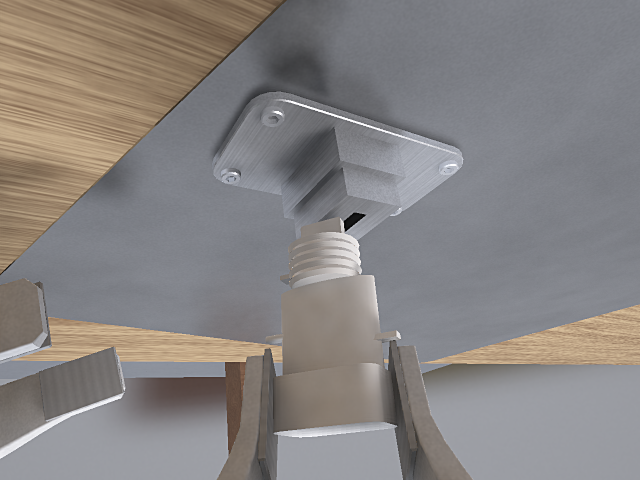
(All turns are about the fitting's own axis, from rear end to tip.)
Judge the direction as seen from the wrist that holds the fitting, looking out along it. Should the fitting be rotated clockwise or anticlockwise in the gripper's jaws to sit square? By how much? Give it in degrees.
22° clockwise

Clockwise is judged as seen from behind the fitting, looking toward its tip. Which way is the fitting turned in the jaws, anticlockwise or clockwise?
anticlockwise

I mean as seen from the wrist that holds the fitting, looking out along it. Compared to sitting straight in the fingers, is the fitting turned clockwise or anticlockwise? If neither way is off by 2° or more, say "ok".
anticlockwise
